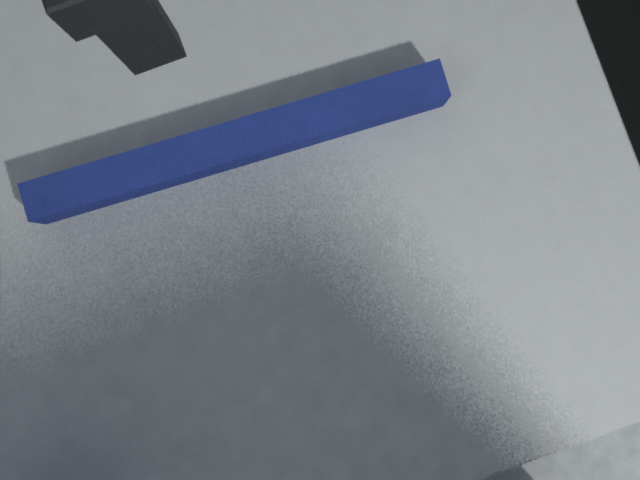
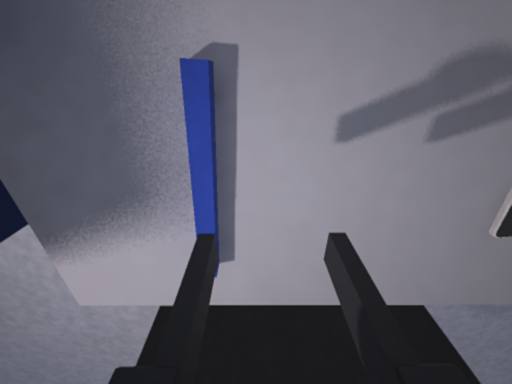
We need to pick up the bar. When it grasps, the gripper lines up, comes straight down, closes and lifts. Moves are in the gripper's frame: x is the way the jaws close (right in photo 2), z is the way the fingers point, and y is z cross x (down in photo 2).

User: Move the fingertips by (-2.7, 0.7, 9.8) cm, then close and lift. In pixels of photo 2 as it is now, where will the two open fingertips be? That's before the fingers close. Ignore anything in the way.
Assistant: (205, 186) and (271, 185)

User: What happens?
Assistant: A finger hits the bar on the way in.

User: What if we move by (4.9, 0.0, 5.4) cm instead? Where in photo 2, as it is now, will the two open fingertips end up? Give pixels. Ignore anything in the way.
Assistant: (284, 202) and (365, 201)

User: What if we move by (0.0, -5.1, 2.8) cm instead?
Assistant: (216, 155) and (325, 154)

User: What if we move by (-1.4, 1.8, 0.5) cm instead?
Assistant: (199, 261) and (299, 260)

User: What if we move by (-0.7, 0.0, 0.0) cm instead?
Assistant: (205, 247) and (314, 246)
